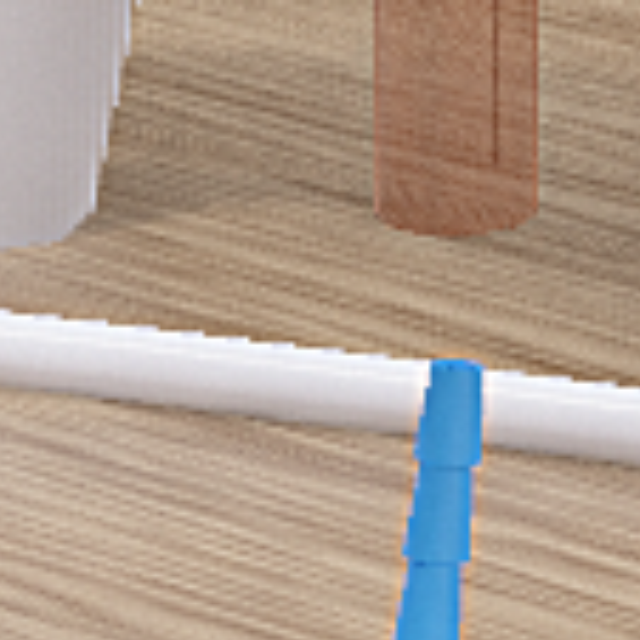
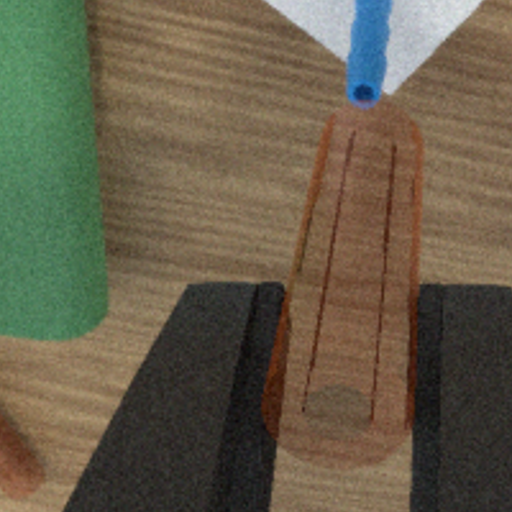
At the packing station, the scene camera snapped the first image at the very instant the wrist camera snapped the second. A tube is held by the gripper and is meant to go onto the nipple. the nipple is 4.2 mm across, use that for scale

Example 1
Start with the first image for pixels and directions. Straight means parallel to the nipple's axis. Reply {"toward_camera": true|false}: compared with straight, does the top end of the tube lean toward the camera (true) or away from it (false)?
{"toward_camera": true}

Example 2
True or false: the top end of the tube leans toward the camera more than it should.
True

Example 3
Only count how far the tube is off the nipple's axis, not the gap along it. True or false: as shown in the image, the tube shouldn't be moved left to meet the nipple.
True

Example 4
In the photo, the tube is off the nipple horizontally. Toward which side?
The left side

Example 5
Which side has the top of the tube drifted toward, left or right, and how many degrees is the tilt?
Left, 6°

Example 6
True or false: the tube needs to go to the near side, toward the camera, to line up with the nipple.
True

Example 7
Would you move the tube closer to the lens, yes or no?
Yes

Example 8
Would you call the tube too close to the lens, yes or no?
No
